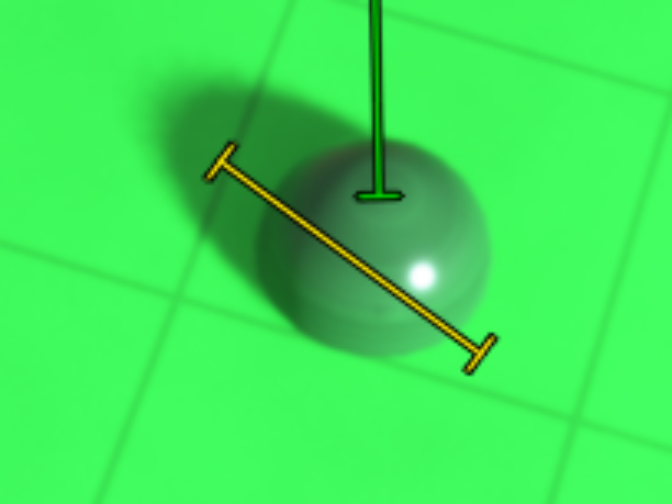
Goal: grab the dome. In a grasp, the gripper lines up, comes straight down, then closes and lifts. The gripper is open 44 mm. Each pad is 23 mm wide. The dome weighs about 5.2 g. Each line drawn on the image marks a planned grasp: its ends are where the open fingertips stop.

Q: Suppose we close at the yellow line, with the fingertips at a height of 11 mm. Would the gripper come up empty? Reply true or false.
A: true
